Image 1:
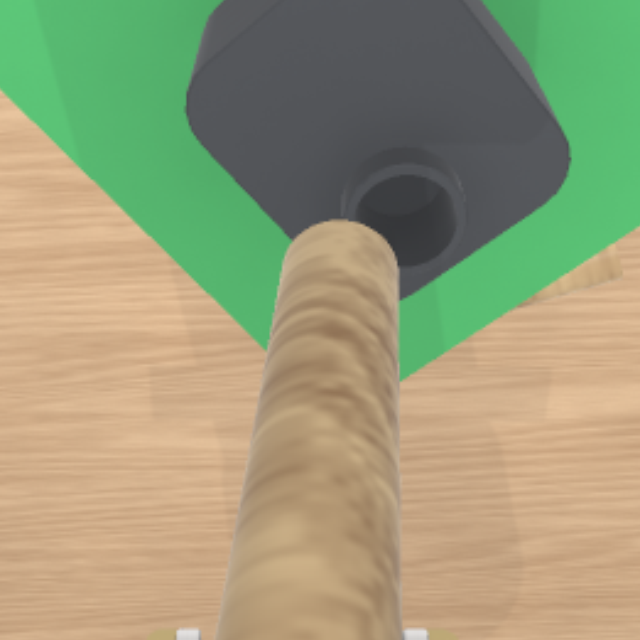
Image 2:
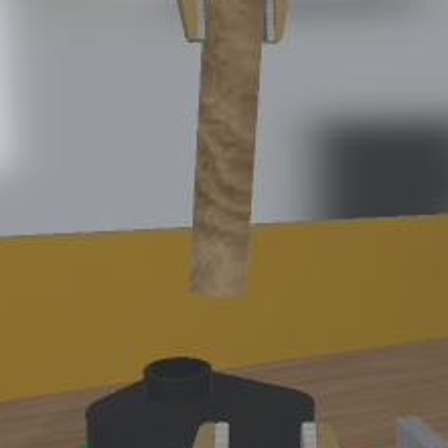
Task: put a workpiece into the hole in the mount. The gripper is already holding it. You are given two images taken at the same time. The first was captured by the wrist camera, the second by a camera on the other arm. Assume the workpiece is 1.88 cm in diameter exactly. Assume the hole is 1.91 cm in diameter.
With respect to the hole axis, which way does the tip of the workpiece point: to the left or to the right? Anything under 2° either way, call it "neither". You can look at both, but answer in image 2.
Left

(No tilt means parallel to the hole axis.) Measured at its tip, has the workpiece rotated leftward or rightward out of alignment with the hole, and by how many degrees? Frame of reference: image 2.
Leftward, 4°

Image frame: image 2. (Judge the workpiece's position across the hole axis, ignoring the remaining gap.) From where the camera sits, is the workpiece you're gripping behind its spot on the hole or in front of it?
In front

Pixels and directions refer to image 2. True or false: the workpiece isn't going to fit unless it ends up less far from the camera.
False

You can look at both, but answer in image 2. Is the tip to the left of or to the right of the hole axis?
Right

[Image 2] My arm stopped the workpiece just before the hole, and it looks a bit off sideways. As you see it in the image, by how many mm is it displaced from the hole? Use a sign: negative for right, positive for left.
-13.5 mm

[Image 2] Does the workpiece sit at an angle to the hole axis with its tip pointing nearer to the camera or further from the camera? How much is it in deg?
Further, 1°
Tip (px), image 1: (339, 272)
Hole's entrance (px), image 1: (405, 222)
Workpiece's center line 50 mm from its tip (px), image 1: (323, 466)
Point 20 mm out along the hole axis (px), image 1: (414, 276)
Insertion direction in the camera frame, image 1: [0.03, -0.52, 0.85]
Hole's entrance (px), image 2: (177, 367)
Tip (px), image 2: (217, 290)
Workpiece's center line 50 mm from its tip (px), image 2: (226, 136)
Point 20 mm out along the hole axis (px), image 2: (176, 309)
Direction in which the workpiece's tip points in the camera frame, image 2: [-0.06, 0.99, 0.14]
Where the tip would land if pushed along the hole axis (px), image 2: (218, 367)
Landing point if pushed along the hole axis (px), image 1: (336, 200)
